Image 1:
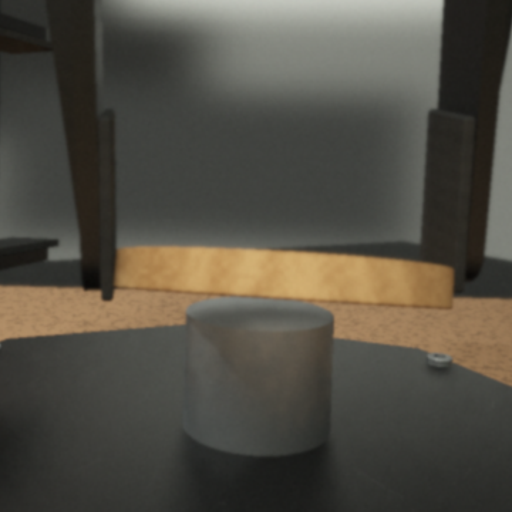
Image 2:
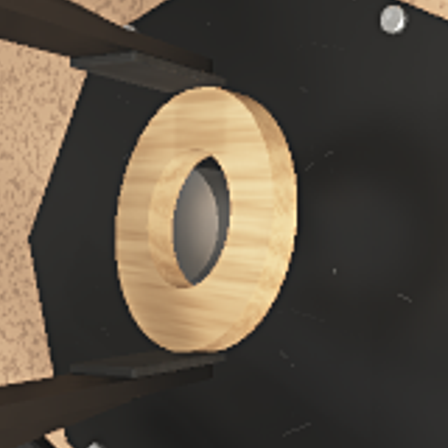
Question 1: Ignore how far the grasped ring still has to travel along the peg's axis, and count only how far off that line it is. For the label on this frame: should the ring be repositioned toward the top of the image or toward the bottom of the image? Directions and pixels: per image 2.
Bottom
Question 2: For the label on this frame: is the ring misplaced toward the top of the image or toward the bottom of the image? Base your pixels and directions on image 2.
Top
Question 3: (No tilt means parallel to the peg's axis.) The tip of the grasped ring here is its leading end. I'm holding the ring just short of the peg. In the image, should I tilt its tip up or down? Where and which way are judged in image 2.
Up
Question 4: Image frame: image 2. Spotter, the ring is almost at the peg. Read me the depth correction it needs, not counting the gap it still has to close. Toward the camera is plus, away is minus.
-16.7 mm
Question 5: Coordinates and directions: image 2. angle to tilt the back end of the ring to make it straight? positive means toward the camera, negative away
+11°
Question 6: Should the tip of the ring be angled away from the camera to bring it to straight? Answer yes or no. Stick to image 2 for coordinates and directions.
yes
